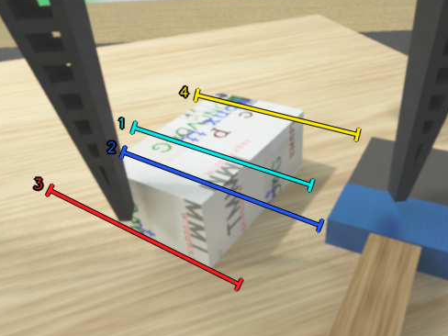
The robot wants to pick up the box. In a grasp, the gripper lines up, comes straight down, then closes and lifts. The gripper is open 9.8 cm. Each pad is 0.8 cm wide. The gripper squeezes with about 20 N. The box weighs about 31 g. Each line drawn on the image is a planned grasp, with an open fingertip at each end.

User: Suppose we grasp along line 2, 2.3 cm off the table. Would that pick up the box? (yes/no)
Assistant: yes
